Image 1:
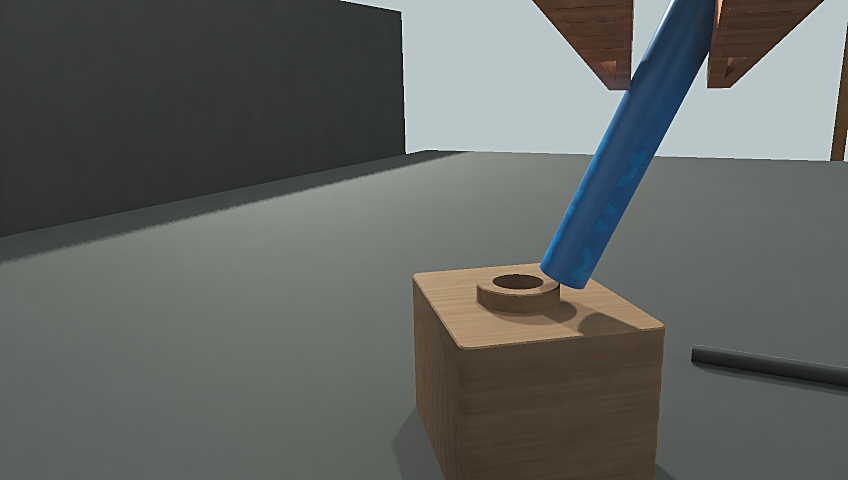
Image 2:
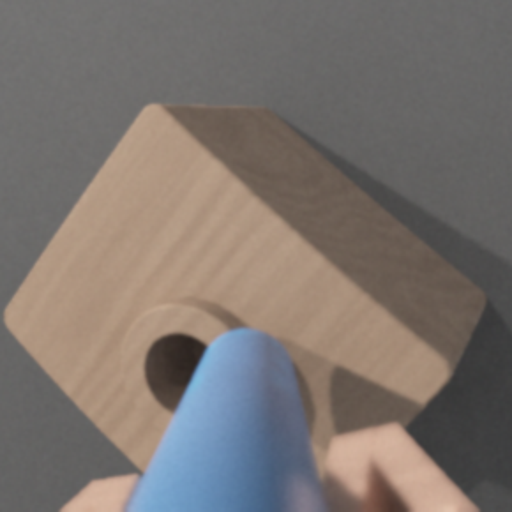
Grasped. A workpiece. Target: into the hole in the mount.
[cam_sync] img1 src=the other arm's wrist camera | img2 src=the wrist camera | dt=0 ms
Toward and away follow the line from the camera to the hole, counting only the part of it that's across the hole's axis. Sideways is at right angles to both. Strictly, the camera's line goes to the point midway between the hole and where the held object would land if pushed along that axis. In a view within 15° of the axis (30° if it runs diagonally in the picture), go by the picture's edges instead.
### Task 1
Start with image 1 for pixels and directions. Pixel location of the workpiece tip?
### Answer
[562, 276]

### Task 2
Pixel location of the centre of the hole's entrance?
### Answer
[518, 281]

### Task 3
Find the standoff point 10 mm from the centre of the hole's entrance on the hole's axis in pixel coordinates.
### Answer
[518, 247]

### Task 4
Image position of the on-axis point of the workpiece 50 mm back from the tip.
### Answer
[650, 103]

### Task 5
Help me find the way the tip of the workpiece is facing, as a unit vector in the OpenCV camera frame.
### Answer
[-0.36, 0.87, 0.33]

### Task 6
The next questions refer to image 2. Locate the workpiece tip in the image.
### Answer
[247, 372]

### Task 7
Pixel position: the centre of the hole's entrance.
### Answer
[184, 376]

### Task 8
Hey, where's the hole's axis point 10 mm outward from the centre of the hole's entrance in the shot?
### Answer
[152, 396]

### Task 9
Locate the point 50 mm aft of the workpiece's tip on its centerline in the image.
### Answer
[236, 467]

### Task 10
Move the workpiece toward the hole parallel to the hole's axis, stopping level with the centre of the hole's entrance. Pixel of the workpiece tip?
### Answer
[254, 367]

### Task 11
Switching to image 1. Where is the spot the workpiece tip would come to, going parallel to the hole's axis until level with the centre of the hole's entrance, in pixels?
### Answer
[561, 286]

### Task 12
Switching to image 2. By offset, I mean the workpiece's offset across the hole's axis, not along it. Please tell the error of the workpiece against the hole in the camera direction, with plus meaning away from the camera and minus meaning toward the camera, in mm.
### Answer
-11.4 mm

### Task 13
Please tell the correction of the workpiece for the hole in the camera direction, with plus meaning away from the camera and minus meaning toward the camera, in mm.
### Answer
+11.4 mm

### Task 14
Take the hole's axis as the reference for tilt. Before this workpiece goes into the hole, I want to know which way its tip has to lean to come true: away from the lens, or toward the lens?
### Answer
Toward the lens

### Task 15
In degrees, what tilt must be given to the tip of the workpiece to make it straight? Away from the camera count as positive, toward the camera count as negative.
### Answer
-23°

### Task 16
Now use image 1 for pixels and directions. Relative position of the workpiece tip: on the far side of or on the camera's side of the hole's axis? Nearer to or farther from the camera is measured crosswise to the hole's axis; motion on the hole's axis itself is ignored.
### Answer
camera's side

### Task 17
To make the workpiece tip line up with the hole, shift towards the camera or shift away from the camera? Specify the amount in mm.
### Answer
away, 2.9 mm
